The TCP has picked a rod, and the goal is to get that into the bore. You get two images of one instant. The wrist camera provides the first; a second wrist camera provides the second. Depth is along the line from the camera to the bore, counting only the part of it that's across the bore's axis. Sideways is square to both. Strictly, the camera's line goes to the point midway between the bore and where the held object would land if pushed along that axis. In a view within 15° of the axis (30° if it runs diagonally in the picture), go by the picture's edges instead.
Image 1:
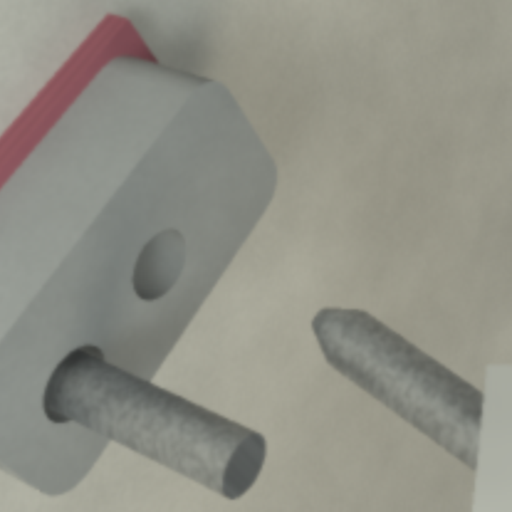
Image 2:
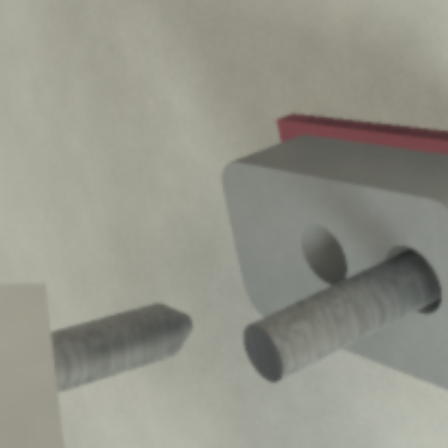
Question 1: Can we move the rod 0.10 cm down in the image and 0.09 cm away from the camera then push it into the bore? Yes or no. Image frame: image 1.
No. Swing the rod's back end 12.1 degrees up in the image and 7.8 degrees towards the camera, pivoting on its tip. Then make that move, and push it straight in.
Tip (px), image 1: x=319, y=317
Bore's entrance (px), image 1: x=160, y=264
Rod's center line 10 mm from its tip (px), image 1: x=393, y=370
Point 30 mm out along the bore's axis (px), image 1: x=376, y=350
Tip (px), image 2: x=185, y=323
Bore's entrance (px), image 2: x=323, y=254
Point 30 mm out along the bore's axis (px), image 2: x=138, y=337
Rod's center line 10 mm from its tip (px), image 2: x=125, y=341
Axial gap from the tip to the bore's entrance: 2.28 cm
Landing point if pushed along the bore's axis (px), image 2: x=321, y=261
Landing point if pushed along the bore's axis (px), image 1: x=159, y=254
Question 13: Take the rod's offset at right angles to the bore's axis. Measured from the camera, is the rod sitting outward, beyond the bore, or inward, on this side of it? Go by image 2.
Outward
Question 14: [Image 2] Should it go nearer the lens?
Yes
